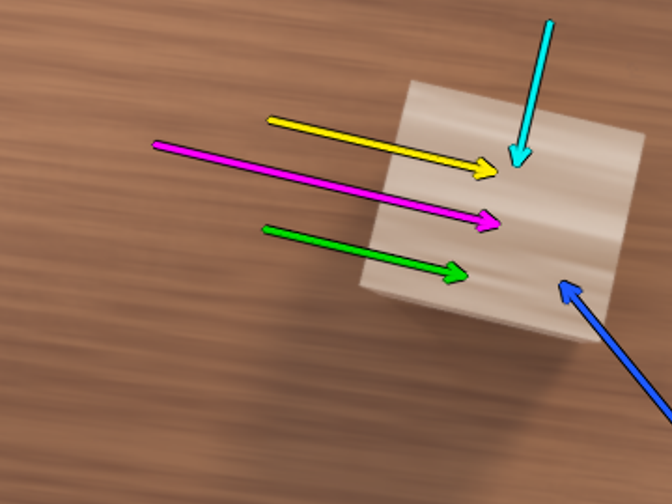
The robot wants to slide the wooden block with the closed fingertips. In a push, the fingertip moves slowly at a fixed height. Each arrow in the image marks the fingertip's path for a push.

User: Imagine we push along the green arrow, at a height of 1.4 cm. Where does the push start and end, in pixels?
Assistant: From (265, 229) to (463, 275)

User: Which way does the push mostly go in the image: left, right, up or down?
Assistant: right

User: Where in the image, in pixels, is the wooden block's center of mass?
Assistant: (502, 221)

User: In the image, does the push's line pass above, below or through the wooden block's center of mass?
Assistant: Below it

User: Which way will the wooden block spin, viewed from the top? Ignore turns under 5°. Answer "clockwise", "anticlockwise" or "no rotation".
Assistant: anticlockwise
